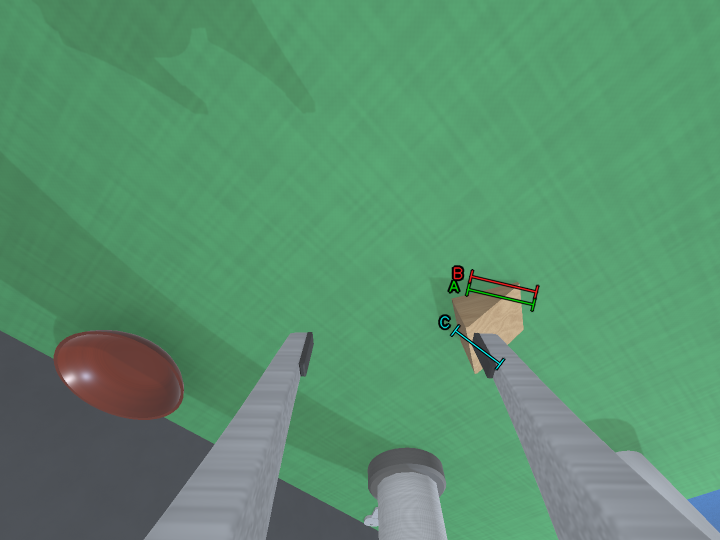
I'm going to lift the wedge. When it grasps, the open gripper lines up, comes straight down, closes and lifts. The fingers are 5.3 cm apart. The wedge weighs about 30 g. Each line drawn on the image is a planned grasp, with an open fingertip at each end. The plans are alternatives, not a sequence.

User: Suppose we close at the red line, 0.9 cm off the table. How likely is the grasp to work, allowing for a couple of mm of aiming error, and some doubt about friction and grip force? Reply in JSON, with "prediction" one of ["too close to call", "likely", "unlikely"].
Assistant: {"prediction": "unlikely"}

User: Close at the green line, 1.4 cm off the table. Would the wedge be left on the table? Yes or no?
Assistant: Yes
